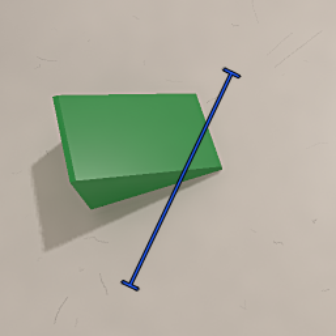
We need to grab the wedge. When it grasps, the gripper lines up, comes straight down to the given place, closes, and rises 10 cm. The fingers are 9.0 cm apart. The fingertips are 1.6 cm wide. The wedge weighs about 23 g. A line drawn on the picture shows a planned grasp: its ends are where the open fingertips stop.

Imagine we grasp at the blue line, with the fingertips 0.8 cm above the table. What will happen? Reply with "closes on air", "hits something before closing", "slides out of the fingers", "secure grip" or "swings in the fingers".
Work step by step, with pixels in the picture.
Open fingertips: (130, 285) and (231, 72)
Way in: clear.
The fingers overlap it by 0.6 cm from their tips.
They meet a corner or a slope.
That's too steep for friction to hold.
Answer: slides out of the fingers
